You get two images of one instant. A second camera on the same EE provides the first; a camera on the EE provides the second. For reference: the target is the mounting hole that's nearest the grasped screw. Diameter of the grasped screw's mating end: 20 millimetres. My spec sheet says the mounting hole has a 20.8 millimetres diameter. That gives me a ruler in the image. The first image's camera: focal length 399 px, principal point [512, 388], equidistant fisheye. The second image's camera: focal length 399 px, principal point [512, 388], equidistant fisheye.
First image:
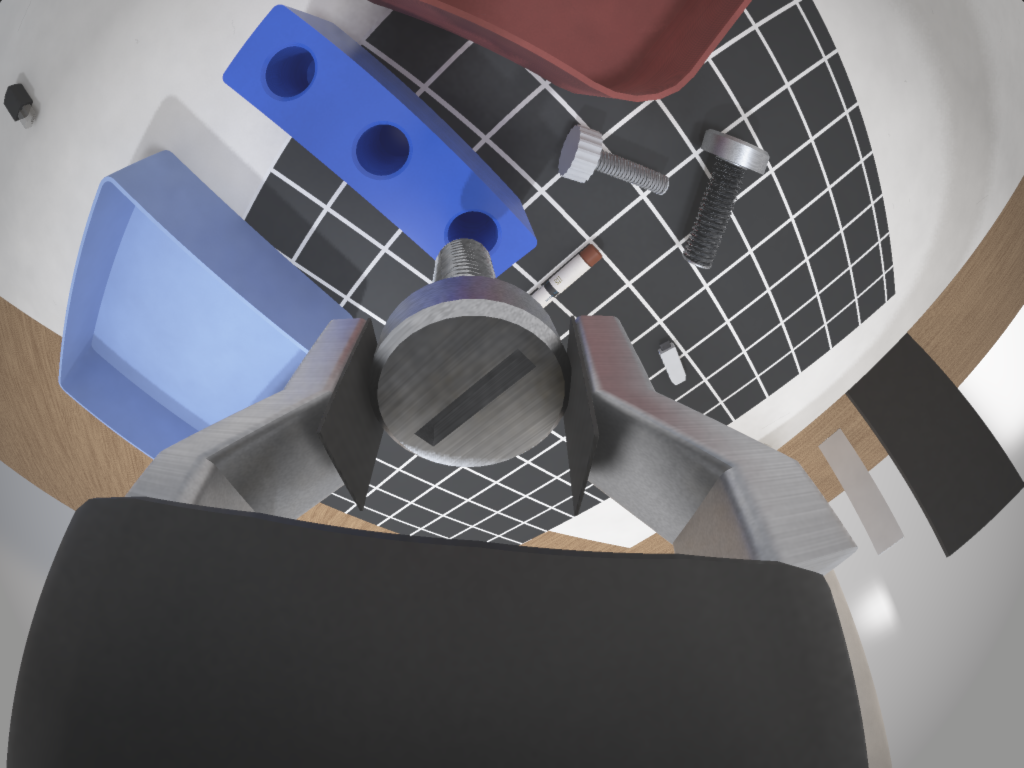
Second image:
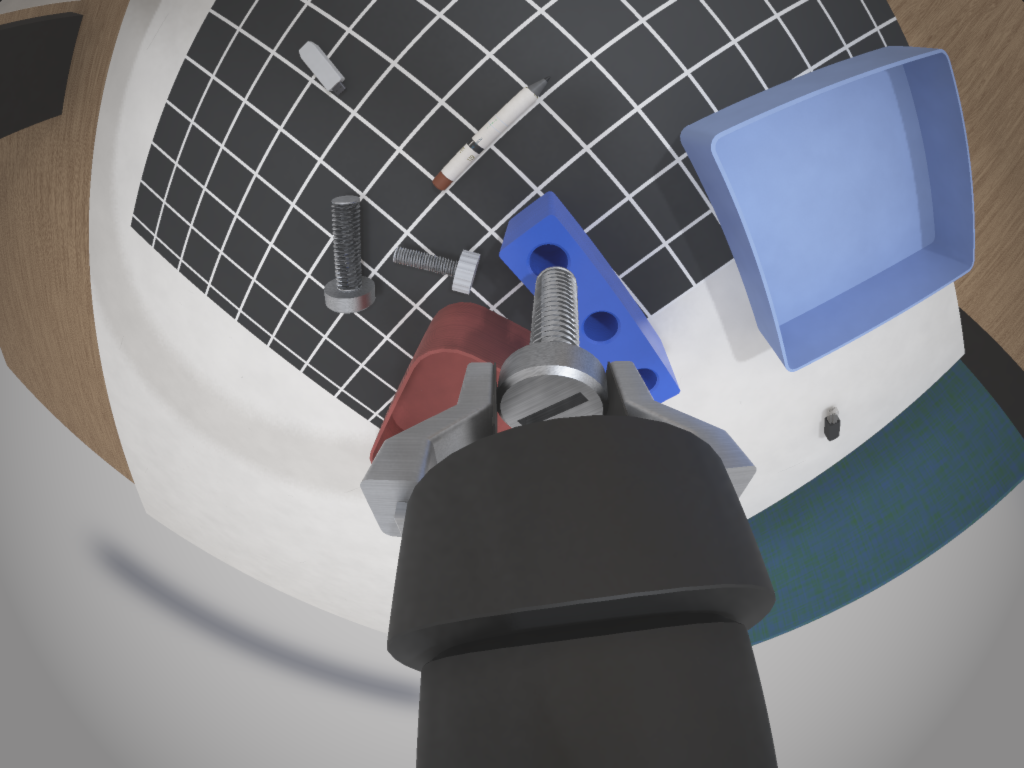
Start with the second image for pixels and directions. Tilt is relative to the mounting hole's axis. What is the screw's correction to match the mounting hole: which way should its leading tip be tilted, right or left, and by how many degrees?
Left, 2 degrees
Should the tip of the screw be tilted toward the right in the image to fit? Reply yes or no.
no
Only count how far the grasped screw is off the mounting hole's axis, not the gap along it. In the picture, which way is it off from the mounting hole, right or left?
right
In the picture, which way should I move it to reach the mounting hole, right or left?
left
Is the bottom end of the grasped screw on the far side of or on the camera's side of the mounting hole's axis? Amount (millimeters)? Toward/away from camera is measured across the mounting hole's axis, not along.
Camera's side, 0.1 mm
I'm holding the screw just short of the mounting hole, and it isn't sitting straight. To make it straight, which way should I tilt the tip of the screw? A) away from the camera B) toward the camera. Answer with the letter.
A
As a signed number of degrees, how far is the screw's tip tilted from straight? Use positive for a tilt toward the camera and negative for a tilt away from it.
+7°
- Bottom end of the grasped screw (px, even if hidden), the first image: [463, 263]
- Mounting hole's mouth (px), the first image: [472, 236]
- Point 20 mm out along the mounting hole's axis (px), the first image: [473, 255]
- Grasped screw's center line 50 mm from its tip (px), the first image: [467, 327]
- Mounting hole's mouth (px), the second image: [548, 263]
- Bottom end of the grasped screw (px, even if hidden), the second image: [556, 283]
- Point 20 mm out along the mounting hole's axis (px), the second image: [548, 278]
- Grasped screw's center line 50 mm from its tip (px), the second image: [554, 352]
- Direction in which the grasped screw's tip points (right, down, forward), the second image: [0.10, -0.73, 0.68]
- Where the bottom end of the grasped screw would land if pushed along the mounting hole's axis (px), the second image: [555, 262]
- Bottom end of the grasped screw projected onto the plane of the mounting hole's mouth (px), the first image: [464, 237]
